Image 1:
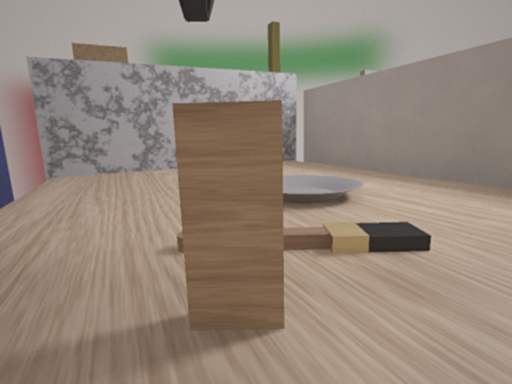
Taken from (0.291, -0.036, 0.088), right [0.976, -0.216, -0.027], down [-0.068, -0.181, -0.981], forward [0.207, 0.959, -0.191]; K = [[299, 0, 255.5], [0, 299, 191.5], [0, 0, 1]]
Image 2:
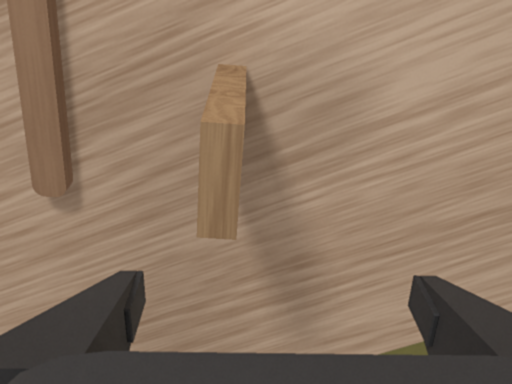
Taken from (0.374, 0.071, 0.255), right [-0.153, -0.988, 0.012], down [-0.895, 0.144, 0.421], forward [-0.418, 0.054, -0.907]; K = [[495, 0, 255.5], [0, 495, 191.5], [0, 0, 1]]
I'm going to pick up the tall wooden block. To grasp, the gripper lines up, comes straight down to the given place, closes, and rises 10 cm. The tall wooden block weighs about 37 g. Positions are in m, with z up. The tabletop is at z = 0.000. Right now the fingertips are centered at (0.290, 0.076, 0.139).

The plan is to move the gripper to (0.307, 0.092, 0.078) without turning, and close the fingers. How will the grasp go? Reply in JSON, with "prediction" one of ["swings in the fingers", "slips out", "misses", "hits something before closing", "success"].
{"prediction": "success"}

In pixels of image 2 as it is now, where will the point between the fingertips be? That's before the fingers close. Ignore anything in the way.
(223, 161)
